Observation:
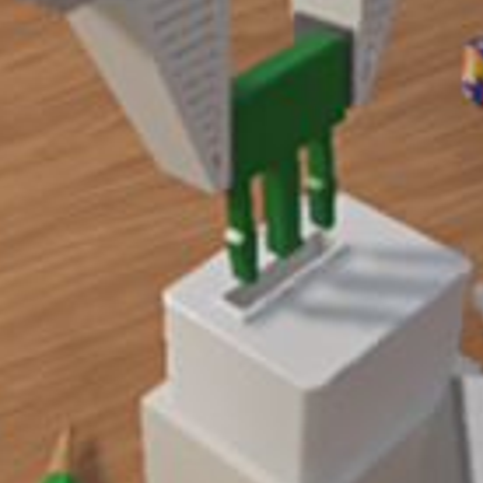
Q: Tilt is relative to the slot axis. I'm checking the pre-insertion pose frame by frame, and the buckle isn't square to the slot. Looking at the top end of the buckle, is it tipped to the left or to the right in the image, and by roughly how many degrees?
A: To the left, about 4°

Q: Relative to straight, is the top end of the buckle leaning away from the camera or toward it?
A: It leans 3 degrees away from the camera.
